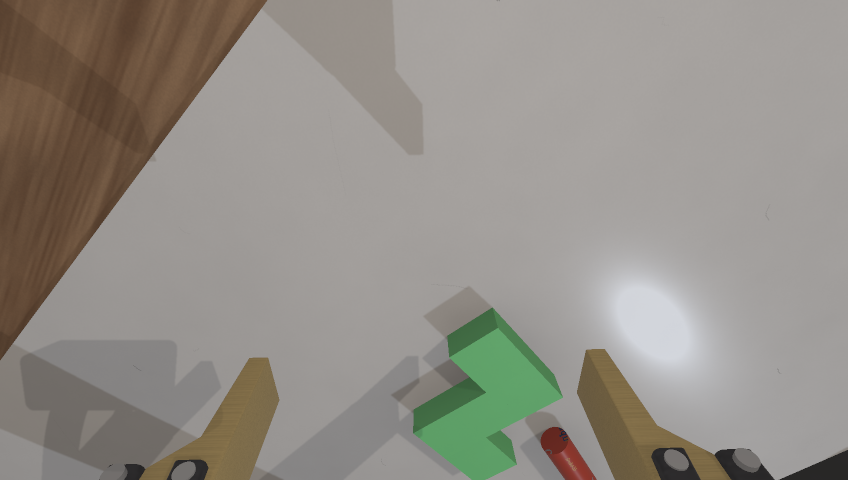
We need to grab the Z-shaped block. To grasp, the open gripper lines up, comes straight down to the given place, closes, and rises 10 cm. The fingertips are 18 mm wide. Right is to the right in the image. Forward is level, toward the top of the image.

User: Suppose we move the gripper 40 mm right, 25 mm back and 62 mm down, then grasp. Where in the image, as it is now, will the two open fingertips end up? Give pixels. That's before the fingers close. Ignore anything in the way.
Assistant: (410, 315) and (609, 310)

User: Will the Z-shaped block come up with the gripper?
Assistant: No
